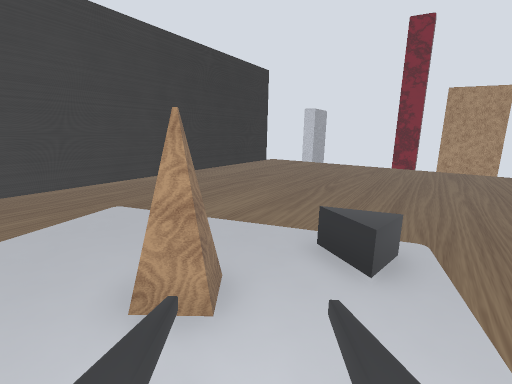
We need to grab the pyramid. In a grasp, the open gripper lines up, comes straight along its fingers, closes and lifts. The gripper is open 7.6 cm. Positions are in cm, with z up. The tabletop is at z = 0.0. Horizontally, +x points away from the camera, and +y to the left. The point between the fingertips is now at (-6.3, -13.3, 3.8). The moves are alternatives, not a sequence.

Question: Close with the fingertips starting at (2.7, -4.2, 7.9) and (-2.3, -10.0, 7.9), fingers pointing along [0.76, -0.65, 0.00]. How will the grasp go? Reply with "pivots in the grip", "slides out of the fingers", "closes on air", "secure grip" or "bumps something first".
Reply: slides out of the fingers

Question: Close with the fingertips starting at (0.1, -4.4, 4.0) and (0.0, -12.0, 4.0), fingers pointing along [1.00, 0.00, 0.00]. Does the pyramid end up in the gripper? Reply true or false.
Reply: true

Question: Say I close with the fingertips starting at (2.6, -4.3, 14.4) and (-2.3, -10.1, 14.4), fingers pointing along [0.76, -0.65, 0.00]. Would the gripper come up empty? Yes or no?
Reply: Yes
